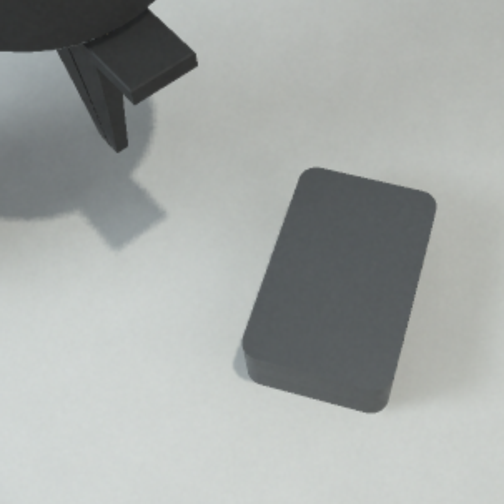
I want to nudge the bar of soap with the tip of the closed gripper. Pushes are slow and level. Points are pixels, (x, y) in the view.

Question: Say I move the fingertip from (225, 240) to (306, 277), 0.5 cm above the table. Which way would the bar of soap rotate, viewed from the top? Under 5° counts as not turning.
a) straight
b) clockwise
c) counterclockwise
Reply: a
